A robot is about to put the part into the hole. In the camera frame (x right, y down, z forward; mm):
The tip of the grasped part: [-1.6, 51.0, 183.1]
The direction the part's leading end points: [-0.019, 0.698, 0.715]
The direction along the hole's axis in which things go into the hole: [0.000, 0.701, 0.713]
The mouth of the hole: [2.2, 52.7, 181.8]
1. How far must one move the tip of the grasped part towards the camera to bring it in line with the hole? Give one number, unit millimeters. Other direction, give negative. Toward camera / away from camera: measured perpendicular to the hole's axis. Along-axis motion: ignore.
2.1
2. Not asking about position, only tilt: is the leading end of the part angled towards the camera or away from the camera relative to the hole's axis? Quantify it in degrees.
0°
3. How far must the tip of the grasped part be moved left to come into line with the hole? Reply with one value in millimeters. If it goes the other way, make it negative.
-3.9
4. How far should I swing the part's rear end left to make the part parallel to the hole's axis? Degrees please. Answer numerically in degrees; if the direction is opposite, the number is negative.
1
